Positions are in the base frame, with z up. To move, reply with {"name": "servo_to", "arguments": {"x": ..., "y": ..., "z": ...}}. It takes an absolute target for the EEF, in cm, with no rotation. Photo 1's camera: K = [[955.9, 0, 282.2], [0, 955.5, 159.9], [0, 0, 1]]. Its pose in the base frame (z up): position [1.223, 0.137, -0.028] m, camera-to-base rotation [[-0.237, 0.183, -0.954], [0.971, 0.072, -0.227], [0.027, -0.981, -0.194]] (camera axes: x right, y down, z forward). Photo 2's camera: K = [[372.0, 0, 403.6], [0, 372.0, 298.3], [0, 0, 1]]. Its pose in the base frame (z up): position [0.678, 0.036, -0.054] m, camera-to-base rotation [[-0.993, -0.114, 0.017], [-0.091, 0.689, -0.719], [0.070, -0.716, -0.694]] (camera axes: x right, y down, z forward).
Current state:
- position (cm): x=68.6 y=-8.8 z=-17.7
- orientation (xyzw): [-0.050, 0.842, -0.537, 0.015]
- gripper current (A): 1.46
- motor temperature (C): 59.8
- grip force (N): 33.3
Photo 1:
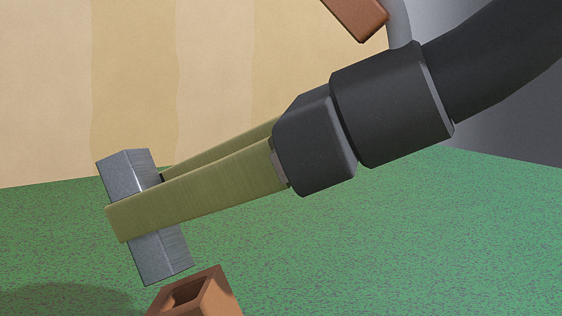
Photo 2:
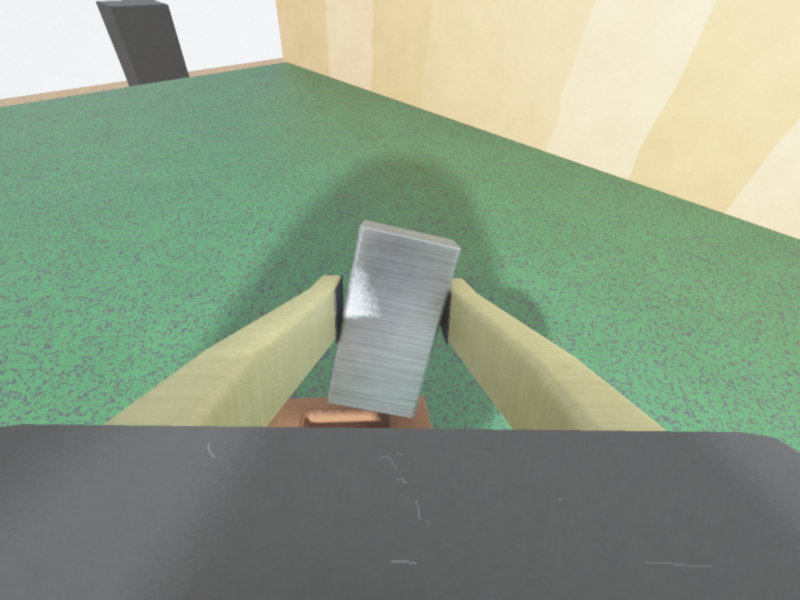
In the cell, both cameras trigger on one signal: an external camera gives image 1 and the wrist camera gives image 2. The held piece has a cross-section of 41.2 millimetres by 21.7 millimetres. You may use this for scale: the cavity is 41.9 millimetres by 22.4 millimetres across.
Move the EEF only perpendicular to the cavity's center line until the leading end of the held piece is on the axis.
{"name": "servo_to", "arguments": {"x": 69.6, "y": -8.1, "z": -17.5}}

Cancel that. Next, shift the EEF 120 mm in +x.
{"name": "servo_to", "arguments": {"x": 80.6, "y": -8.8, "z": -17.7}}
